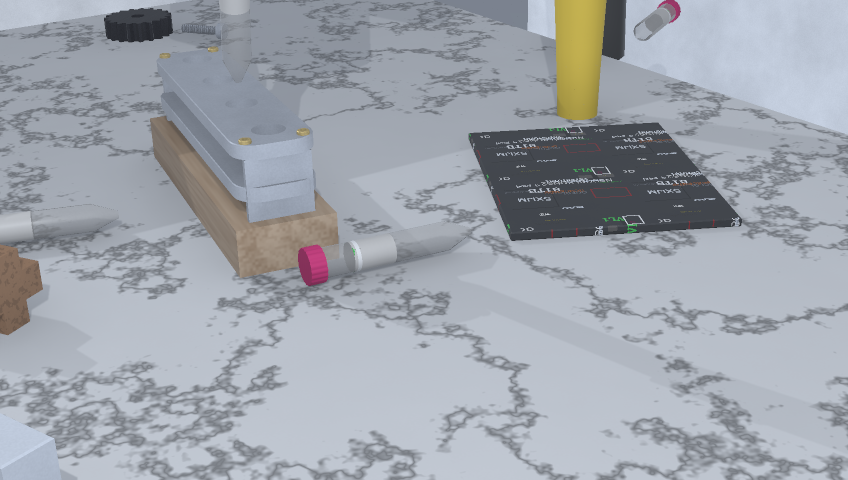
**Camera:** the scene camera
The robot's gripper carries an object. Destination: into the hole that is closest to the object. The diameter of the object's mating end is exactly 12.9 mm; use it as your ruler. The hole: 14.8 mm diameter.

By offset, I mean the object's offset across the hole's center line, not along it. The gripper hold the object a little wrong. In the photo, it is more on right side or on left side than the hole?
Left side
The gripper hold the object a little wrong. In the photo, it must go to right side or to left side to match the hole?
Right side
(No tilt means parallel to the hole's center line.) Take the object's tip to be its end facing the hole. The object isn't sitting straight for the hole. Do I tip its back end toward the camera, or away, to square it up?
Away
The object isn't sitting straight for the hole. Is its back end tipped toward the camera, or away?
Toward
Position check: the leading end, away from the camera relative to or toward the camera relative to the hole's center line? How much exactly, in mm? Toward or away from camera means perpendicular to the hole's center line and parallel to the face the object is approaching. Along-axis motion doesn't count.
Toward, 1 mm
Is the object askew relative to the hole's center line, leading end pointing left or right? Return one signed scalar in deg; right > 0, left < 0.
-2
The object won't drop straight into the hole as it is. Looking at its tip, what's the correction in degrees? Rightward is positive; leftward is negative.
+2°
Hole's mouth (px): [241, 103]
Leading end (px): [238, 80]
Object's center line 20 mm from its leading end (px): [236, 42]
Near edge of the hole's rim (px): [242, 108]
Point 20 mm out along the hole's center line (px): [238, 60]
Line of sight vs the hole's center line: 73 degrees
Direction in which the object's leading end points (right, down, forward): [-0.07, 0.75, 0.66]
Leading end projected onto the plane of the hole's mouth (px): [240, 103]
